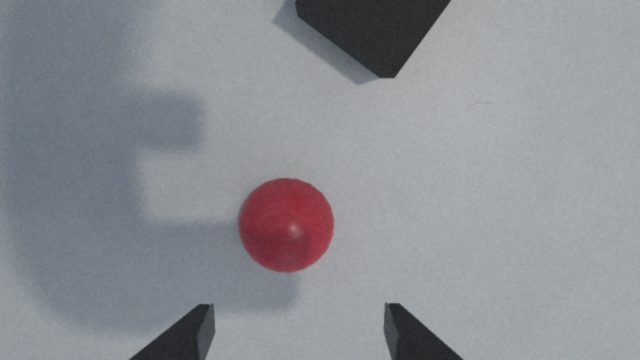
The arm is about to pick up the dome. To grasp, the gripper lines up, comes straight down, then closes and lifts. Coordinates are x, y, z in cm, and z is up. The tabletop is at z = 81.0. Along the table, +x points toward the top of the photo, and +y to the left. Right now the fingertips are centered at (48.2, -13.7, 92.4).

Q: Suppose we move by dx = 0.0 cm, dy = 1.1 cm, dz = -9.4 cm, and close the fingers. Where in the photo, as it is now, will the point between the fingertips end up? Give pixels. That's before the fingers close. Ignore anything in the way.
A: (283, 225)

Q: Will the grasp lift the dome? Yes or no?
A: No
